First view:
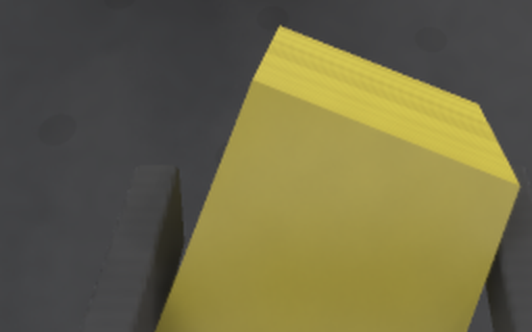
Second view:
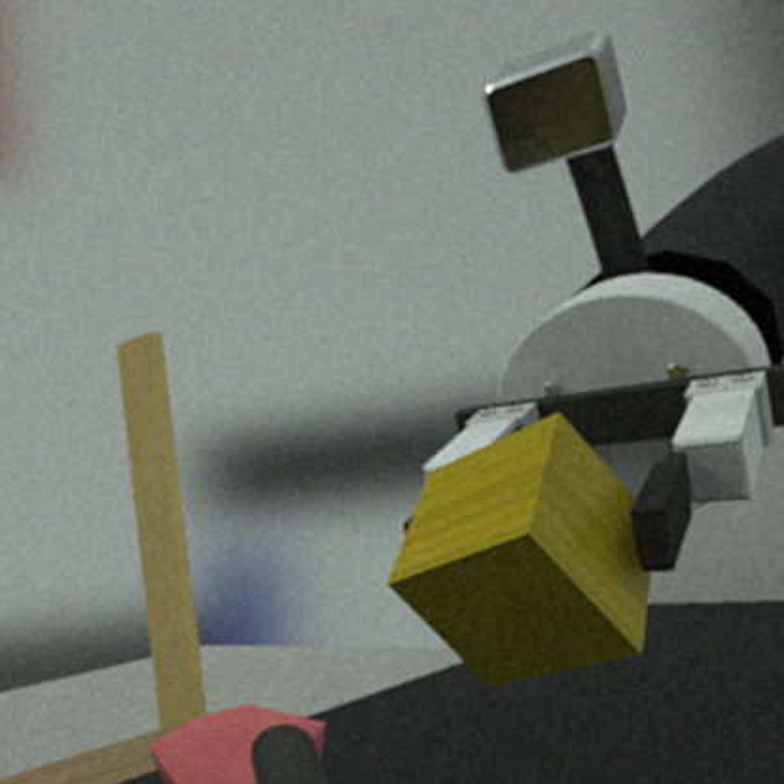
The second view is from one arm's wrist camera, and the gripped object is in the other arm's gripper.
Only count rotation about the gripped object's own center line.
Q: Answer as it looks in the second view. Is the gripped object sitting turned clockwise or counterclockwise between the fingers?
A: counterclockwise

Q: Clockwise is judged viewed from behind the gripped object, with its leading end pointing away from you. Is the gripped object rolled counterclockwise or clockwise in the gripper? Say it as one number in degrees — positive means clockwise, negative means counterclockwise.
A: 21

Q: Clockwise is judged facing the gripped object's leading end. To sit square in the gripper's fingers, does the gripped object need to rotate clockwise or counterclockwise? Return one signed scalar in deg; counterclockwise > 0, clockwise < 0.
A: -21

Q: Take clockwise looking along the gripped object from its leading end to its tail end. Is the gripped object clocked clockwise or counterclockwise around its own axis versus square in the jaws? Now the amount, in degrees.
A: counterclockwise, 21°
